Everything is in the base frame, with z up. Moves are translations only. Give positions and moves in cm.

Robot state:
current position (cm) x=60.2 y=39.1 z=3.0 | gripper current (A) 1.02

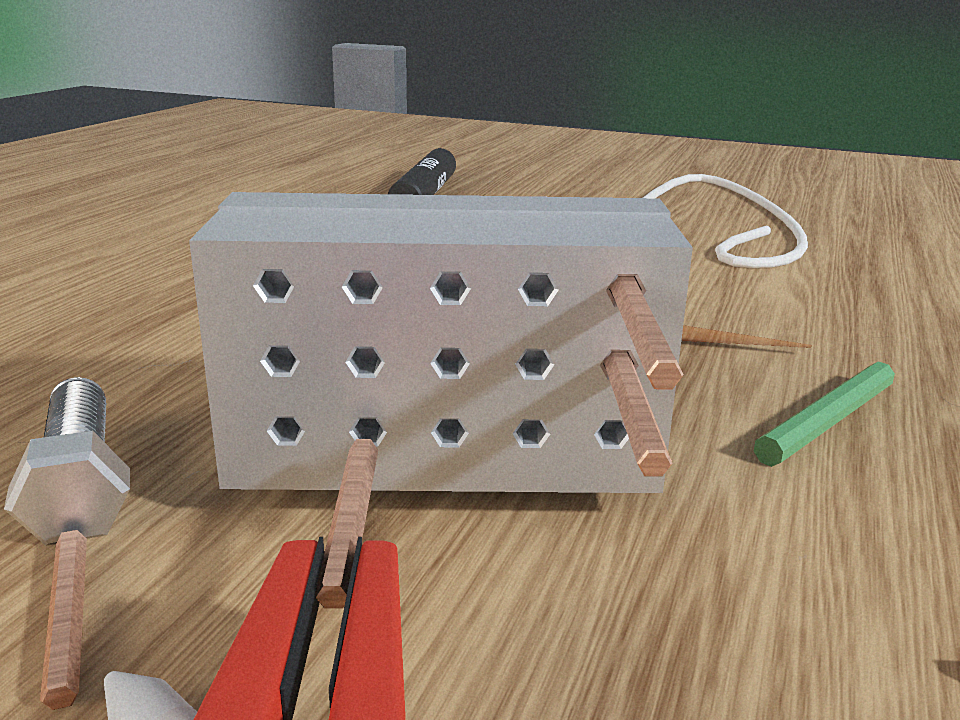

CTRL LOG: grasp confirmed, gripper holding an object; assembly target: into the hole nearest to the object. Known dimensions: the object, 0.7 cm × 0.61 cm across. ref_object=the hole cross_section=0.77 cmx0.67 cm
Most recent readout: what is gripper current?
1.02 A
